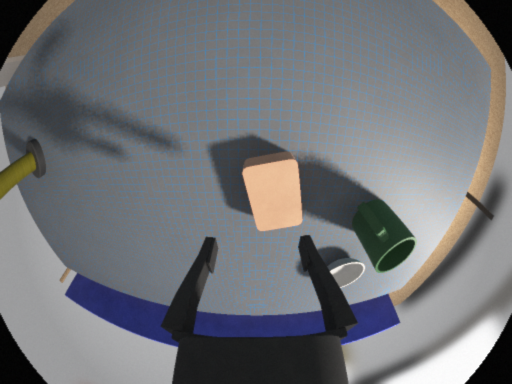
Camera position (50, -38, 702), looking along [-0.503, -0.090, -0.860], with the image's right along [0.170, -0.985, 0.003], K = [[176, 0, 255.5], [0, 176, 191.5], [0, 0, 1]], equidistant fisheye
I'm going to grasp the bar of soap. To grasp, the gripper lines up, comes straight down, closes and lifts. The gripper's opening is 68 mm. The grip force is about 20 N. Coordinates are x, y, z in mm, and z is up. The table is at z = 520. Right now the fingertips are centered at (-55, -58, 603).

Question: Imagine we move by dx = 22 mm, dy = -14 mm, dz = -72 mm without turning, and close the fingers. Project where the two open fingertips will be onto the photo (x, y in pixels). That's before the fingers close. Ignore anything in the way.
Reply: (242, 181) and (303, 180)

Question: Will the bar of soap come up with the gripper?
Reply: Yes
